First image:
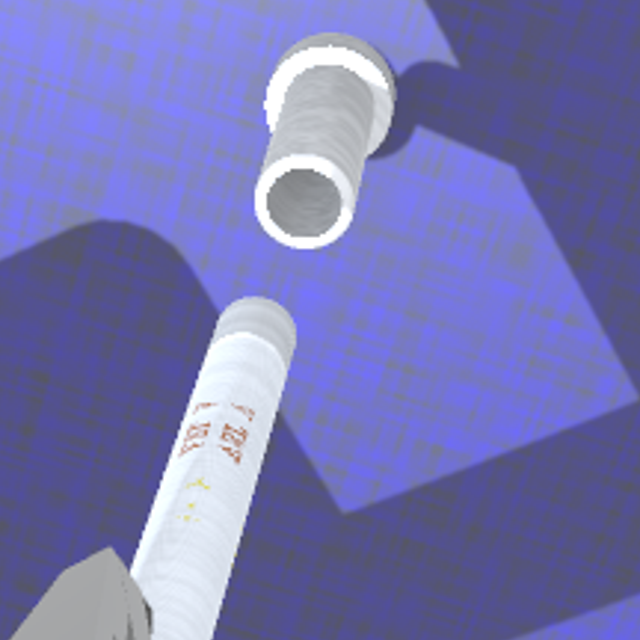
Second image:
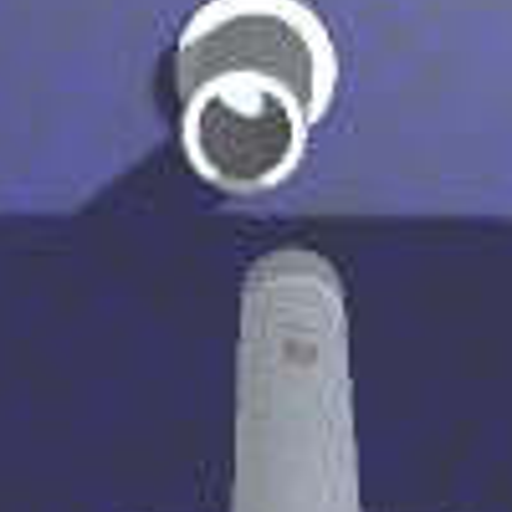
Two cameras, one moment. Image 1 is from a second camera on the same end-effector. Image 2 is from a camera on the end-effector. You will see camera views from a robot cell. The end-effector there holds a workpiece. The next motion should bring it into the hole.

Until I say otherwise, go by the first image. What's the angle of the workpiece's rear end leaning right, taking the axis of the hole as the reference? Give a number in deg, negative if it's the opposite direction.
-1

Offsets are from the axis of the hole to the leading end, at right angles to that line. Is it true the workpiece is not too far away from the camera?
Yes
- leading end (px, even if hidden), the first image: (258, 329)
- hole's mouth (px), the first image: (303, 203)
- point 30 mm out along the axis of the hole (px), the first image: (272, 324)
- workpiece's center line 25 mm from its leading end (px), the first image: (219, 451)
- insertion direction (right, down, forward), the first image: [0.14, -0.54, 0.83]
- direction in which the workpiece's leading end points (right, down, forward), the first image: [0.15, -0.52, 0.84]
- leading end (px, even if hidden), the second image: (291, 295)
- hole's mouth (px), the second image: (244, 132)
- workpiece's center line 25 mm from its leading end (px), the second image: (293, 389)
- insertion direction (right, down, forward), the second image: [0.00, -0.33, 0.94]
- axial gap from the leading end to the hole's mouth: 44 mm
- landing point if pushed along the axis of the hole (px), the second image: (303, 167)
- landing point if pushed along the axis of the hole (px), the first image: (305, 152)
